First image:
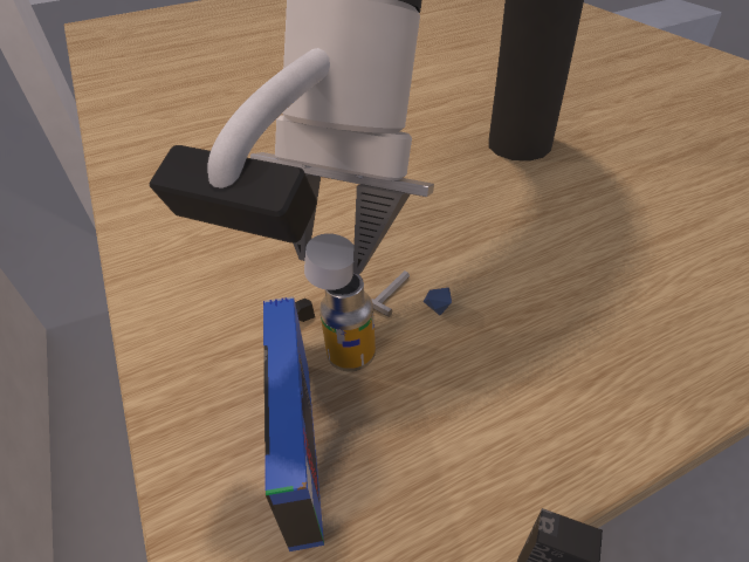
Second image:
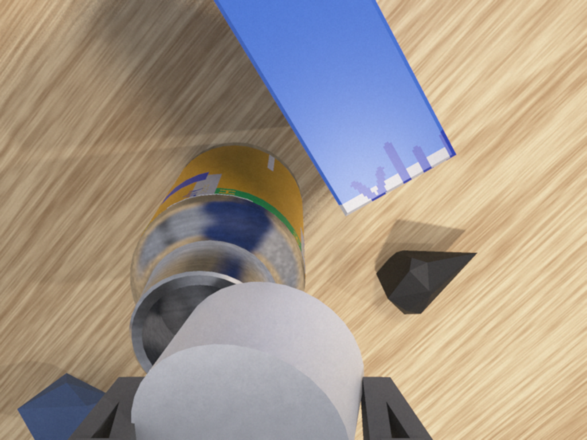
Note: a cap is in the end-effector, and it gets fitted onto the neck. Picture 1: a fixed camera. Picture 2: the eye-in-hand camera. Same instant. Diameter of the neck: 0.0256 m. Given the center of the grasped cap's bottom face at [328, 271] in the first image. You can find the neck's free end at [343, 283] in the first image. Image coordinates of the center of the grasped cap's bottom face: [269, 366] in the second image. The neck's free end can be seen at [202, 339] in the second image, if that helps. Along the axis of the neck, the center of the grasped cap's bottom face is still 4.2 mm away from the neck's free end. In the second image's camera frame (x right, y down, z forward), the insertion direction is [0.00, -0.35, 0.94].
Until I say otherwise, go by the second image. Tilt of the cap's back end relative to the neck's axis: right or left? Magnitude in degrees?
12° left
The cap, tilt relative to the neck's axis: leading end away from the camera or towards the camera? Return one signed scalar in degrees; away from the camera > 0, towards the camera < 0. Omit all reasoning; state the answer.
-2
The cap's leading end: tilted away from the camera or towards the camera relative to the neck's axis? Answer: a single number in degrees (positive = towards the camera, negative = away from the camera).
2
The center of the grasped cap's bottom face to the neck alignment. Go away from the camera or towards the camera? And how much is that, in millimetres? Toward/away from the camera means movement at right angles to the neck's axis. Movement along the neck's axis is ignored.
1 mm towards
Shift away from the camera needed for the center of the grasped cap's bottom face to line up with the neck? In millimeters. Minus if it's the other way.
-1
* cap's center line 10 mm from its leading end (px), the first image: [330, 261]
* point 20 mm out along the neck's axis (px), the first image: [341, 259]
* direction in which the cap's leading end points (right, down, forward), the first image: [-0.15, 0.66, 0.74]
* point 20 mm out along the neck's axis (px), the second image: [183, 414]
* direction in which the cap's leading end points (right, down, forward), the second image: [0.20, -0.34, 0.92]
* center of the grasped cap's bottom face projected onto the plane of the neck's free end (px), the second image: [270, 352]
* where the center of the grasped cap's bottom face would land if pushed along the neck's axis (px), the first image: [329, 276]
